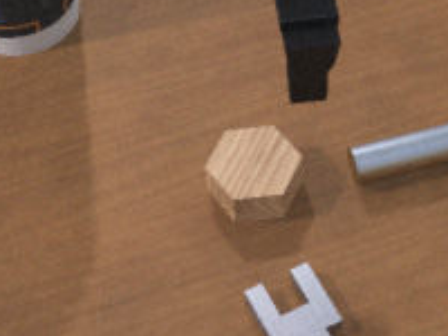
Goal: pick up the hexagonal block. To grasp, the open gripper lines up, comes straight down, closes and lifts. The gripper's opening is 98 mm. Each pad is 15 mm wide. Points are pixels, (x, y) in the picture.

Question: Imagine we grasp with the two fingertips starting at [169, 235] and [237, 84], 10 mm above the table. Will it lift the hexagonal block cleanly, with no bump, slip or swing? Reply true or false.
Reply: false
